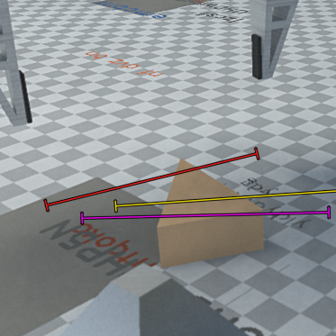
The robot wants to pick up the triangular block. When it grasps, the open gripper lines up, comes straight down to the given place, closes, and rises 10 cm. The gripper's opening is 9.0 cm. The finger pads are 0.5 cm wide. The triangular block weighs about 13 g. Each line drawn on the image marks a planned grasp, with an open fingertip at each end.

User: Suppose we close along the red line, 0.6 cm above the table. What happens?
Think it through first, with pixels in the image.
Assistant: Open fingertips: (46, 205) and (256, 153)
Way in: clear.
Between the pads: nothing. They close 0.4 cm to the side of it.
Answer: The fingers miss it, and close on air.
